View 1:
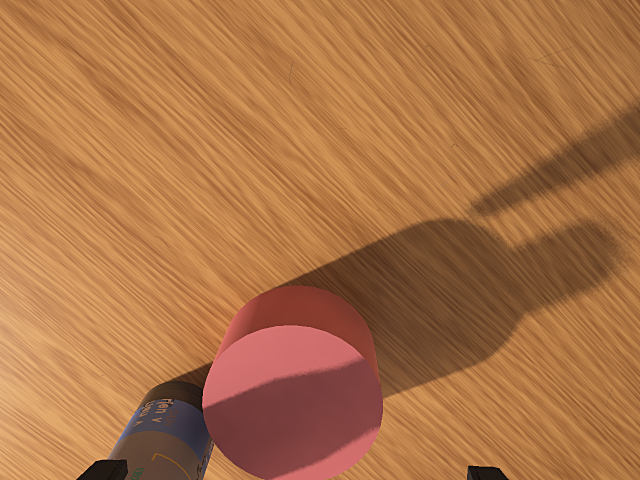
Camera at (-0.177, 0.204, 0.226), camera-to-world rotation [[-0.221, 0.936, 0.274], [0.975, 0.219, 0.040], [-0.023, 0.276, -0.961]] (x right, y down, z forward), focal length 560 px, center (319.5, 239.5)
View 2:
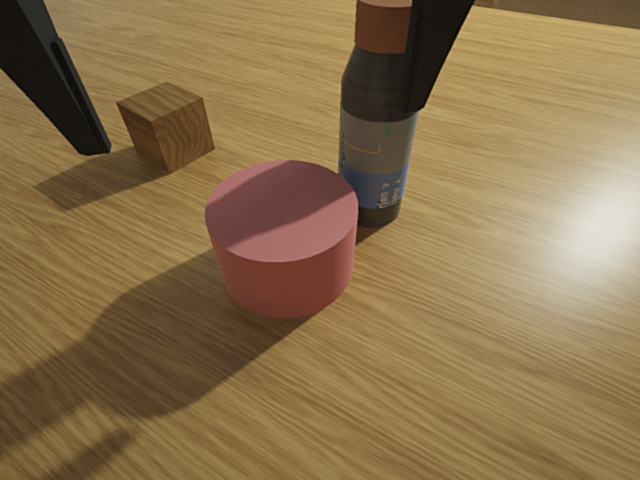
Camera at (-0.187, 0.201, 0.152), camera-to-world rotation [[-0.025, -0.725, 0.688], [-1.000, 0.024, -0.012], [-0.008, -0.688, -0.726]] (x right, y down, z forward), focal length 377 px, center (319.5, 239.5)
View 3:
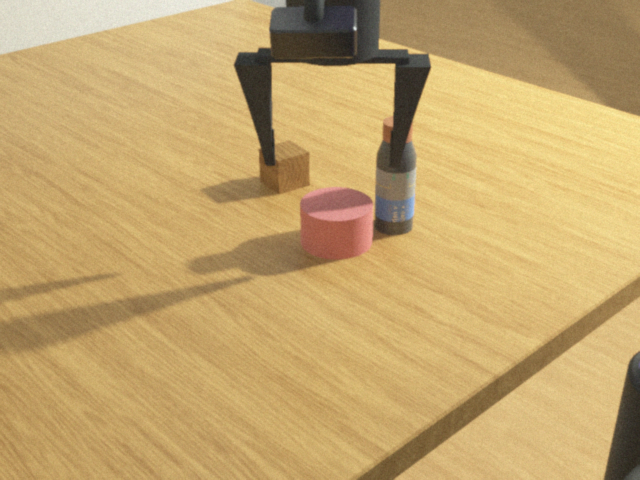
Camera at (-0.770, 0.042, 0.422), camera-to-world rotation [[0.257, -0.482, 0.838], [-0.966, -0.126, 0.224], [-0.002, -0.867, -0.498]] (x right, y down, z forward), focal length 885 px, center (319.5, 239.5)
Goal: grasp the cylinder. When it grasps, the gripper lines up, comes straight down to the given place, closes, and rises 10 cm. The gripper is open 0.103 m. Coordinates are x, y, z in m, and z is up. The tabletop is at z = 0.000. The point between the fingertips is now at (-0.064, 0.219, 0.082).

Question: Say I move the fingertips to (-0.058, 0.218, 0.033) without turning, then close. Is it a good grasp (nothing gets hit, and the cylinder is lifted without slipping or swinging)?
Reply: Yes

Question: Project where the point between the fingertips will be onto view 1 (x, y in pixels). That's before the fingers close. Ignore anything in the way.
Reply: (297, 396)

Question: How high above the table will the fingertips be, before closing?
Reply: 0.033 m

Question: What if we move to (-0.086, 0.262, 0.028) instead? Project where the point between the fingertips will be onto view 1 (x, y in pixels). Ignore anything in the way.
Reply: (426, 353)

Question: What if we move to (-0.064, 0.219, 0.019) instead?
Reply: (306, 366)

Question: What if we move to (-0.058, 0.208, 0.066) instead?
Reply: (264, 446)

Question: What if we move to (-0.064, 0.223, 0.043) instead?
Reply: (314, 400)

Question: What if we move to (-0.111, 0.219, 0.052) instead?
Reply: (331, 292)
